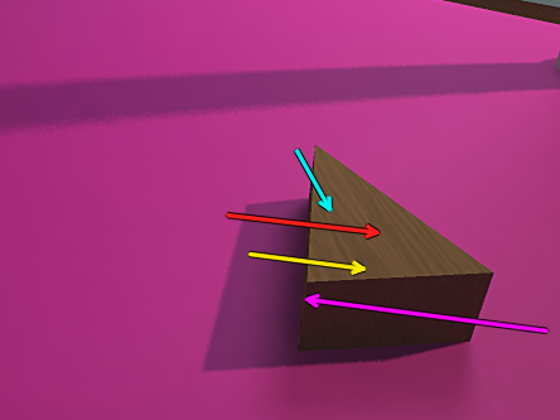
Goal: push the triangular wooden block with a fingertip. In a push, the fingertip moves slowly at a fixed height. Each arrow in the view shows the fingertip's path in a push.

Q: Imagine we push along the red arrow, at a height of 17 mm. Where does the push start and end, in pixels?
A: From [228, 215] to [377, 232]

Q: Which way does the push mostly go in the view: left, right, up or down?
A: right

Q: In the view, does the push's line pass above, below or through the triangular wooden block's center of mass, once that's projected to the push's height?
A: Above it

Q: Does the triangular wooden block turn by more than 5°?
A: Yes.
